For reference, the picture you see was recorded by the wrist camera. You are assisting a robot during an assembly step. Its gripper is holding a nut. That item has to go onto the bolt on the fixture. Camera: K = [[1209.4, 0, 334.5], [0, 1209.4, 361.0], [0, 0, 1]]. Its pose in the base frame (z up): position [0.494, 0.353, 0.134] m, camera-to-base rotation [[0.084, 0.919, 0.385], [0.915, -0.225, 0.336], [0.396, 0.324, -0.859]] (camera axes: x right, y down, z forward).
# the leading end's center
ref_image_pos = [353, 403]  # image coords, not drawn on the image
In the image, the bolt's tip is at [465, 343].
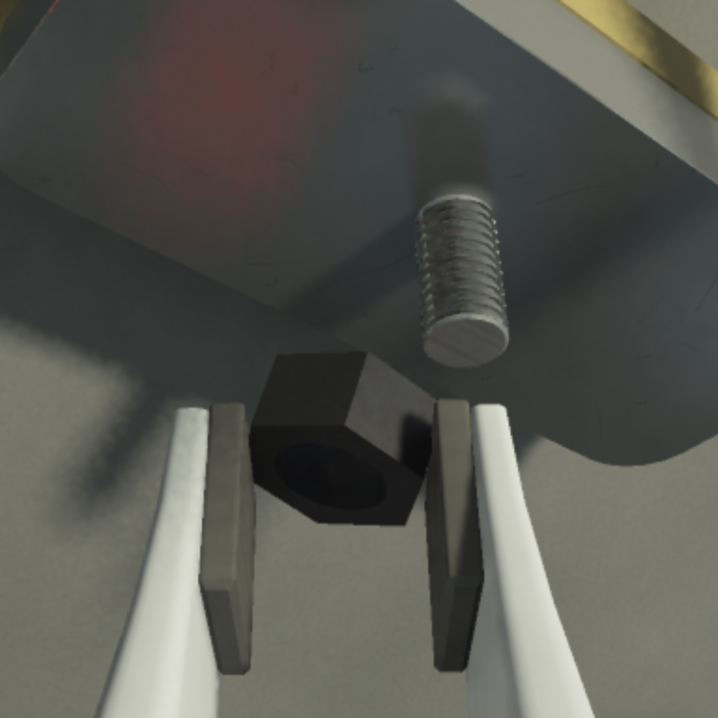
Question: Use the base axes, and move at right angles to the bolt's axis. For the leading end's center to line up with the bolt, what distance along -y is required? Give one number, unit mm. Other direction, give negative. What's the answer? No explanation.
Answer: -11.1
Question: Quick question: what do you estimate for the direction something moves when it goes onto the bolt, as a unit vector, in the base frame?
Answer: [-0.51, 0.37, -0.78]
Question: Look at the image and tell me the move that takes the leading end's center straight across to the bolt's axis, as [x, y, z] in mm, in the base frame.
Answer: [10.2, 11.1, -1.3]
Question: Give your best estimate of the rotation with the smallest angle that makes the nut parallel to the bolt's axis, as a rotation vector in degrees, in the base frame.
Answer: [-13, -2, 8]
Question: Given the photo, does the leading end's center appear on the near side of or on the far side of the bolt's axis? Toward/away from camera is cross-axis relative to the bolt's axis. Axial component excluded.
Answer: Near side
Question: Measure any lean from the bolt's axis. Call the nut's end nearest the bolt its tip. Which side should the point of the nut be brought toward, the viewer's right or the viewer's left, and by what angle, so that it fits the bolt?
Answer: The viewer's left, 16°
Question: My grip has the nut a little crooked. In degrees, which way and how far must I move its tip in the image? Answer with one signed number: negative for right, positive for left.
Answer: 16°
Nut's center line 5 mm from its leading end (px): [336, 457]
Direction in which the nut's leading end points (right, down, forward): [0.26, -0.77, 0.58]
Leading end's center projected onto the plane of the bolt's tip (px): [350, 264]
